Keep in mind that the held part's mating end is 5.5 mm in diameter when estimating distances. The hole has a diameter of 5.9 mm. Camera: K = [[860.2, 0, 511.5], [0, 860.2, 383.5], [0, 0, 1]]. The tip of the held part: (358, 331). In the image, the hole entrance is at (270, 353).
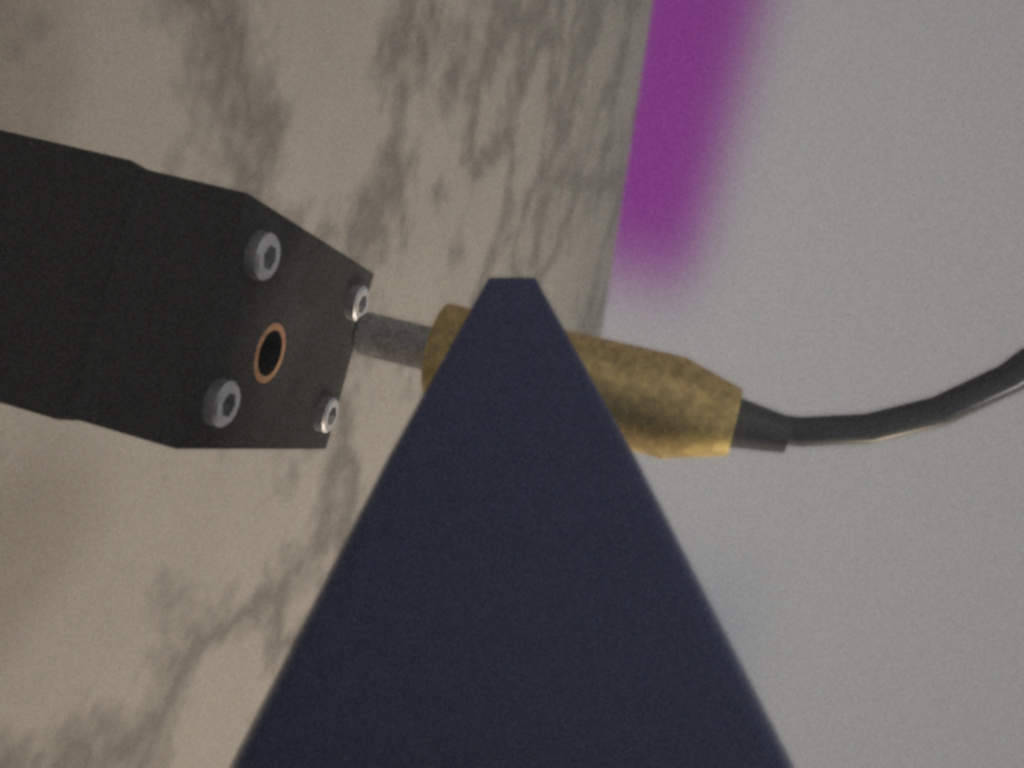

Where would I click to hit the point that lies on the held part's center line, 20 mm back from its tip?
(510, 368)
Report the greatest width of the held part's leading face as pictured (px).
31
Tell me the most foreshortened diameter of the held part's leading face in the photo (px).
12
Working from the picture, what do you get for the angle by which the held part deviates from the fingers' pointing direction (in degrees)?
72
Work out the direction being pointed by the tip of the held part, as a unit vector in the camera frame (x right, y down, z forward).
[-0.95, -0.23, 0.21]
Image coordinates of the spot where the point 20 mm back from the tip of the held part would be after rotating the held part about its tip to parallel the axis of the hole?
(510, 371)
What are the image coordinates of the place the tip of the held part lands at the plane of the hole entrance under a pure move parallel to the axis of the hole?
(292, 315)
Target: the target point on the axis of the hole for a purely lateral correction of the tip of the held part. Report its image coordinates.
(337, 371)
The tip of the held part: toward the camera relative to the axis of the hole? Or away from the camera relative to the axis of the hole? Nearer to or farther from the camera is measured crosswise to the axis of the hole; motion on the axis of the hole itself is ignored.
away
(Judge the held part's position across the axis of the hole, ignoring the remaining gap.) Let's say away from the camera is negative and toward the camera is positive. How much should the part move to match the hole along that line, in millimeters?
+3.5 mm
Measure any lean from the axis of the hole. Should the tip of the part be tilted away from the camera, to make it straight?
No
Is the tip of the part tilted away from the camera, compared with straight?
Yes
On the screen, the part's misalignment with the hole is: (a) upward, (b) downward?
(a) upward
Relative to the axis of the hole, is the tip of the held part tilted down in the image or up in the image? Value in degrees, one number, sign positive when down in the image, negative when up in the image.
+1
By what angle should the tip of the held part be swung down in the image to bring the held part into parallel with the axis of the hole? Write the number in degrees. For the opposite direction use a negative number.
-1
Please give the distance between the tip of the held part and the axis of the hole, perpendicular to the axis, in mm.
6.4
